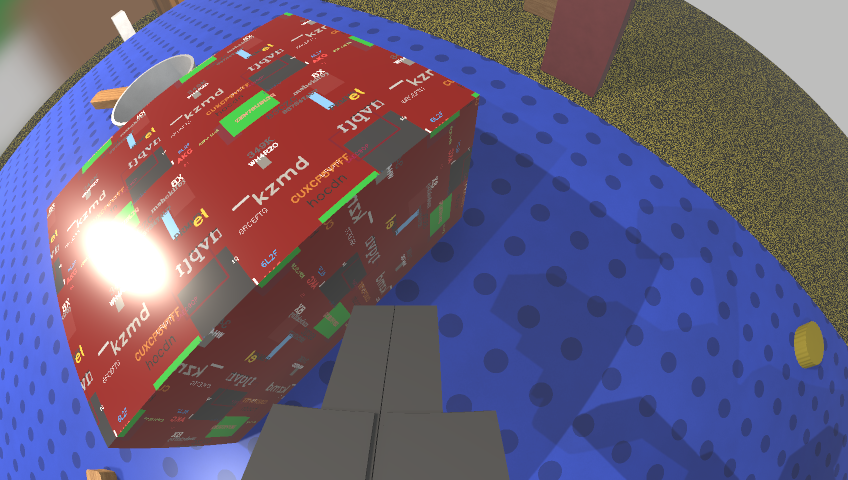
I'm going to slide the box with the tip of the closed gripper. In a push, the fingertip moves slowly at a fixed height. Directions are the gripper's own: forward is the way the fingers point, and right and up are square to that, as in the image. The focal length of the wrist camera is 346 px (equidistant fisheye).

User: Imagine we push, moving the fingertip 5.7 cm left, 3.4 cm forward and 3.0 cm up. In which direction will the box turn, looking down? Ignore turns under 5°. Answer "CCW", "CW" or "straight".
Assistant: straight

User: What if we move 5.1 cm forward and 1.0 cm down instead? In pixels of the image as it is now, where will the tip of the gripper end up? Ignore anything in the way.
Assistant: (405, 283)

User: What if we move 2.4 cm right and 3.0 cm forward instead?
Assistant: (462, 284)
